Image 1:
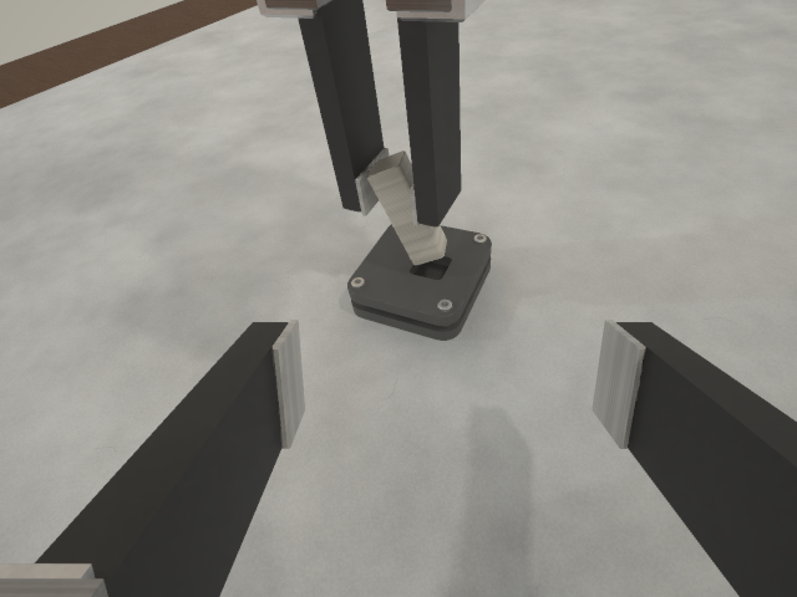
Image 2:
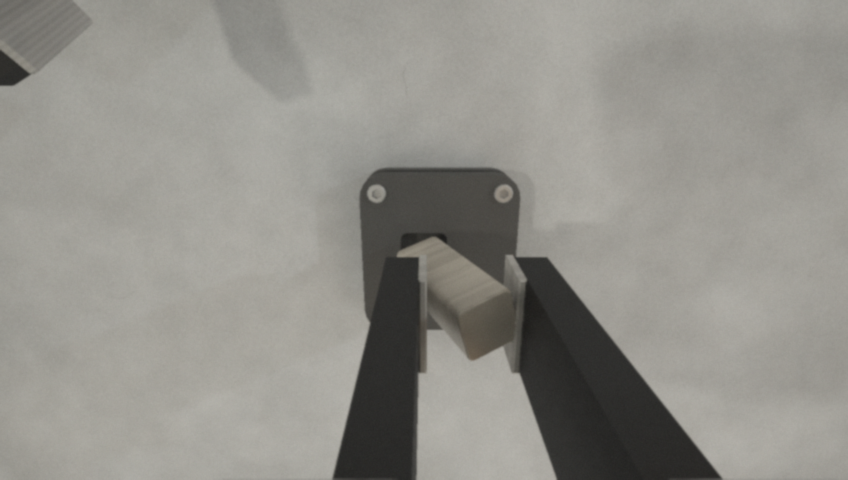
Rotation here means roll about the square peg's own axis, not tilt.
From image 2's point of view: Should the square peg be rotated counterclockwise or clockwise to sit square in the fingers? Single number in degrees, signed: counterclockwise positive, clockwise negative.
-17
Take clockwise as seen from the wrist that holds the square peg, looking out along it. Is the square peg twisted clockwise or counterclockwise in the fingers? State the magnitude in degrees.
counterclockwise, 17°
